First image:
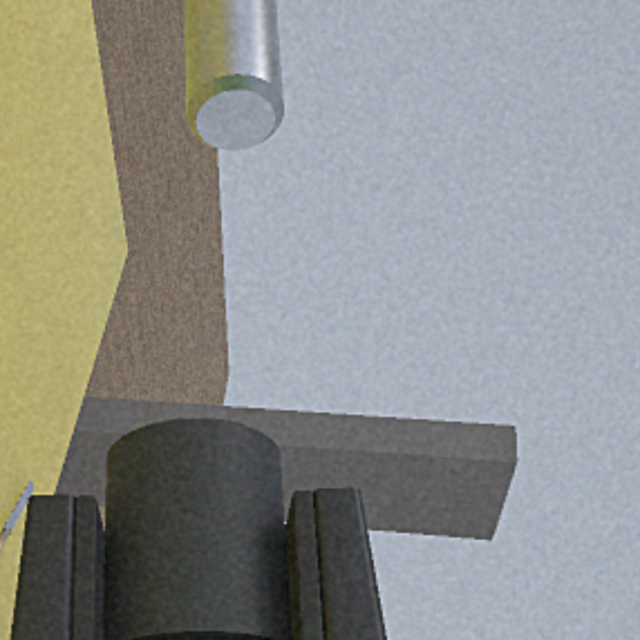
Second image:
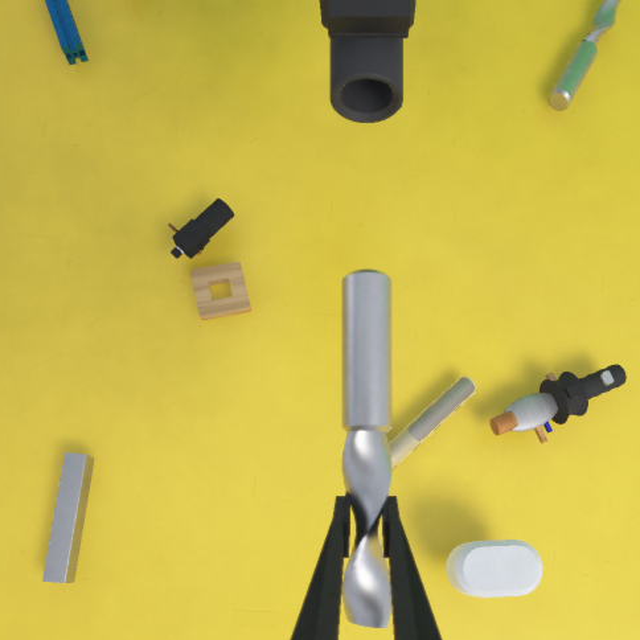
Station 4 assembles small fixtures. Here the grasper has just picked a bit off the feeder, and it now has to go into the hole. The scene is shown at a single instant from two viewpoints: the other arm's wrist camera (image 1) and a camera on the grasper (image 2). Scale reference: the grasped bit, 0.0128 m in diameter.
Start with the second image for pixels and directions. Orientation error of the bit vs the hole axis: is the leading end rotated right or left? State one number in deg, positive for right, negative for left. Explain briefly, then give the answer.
Leading end at (366, 276)
50 mm back along its center line: (366, 475)
If it were straight, that would be at (366, 475)
The difference has a component of 0.0 px right
At about 3.98 px/mm, that's 0.0 / 3.98 = 0.0 mm
Its tail end leans asin(0.0 / 50) = 0° that way
Answer: 0

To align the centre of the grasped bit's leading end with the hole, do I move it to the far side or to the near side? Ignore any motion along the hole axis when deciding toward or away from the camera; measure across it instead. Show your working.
The second image: leading end at (366, 276), hole at (366, 101)
The first image: leading end at (235, 121), hole at (193, 457)
Let g be the gap along the axis, d the offset away from the second image's camera, and s the offset to the right in the second image
s ≈ 0.1 mm
In the second image it looks 36.7 mm out along the axis: 0.83 g + 0.56 d = 36.7
In the first image it looks 6.5 mm across the axis (right is positive): -1.0 d = 6.5
Solving: g = 48.6 mm, d = -6.5 mm
Answer: far side

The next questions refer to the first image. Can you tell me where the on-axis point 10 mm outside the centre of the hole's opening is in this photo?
(191, 379)

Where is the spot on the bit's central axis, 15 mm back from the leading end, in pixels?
(231, 36)

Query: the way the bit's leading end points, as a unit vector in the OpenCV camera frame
[0.02, 0.93, -0.37]

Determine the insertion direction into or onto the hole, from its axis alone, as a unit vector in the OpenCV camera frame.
[0.02, 0.93, -0.37]

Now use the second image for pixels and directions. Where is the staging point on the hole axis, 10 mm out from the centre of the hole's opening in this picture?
(366, 139)

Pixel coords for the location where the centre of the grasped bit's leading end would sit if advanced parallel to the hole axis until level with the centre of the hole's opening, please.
(366, 83)

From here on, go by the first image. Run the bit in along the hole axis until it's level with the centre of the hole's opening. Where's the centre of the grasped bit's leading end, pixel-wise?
(251, 456)
